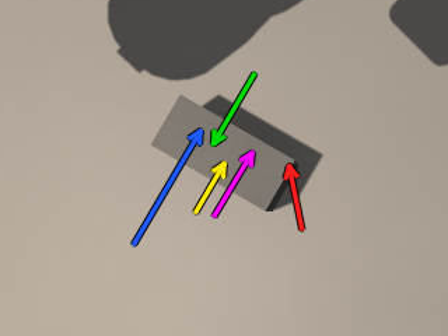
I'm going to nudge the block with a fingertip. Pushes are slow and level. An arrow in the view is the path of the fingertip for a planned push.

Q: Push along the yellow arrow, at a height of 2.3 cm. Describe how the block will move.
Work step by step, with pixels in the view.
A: The push goes from [196, 211] to [224, 163].
In the view, it goes mostly up.
The center of mass is at [229, 156].
The push's line passes through the center of mass.
Pushing up, through the center of mass, slides it with almost no turn.
Answer: It slides along with almost no turn.
